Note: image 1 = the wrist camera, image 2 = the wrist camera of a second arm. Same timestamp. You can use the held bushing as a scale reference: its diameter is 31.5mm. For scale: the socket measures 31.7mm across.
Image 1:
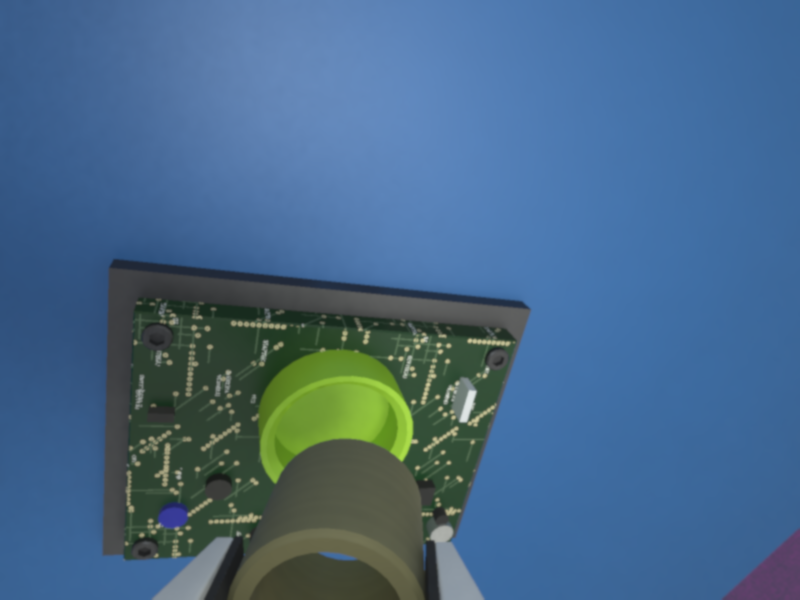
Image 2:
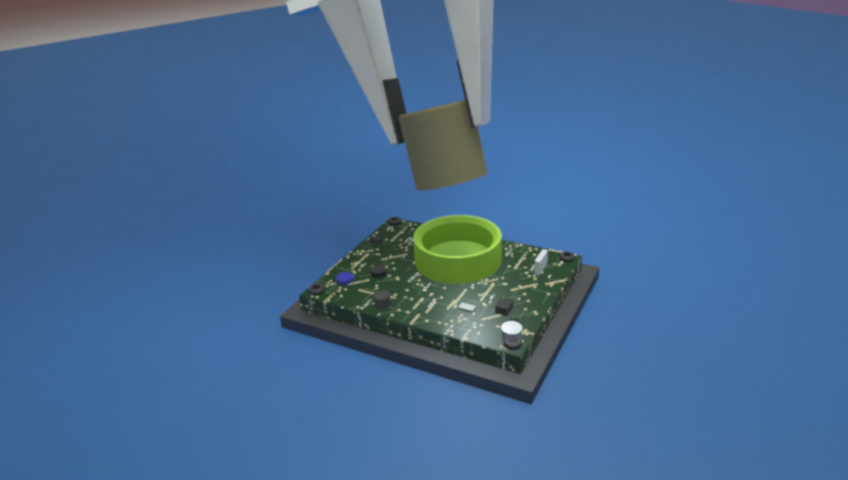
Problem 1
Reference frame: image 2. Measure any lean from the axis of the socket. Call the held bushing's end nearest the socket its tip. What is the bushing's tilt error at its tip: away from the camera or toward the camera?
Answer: The tip is off by 17.7° toward the camera.
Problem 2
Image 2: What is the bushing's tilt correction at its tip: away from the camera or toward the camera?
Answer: The tip needs 17.7° away from the camera.
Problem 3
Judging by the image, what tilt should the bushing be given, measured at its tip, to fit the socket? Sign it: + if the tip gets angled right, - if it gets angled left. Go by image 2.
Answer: -11.1°
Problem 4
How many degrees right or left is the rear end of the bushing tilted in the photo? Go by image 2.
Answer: 11.1° left.
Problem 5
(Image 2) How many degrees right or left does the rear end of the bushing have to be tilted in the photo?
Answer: 11.1° right.
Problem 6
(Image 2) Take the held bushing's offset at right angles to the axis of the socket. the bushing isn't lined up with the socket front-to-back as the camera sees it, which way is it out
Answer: back, away from the camera
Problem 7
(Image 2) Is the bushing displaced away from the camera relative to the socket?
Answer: Yes
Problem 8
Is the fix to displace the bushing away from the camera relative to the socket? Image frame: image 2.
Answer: No
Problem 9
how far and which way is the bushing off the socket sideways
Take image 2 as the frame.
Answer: 1.5 mm left
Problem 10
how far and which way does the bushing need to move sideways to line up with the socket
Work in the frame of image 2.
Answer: 1.5 mm right
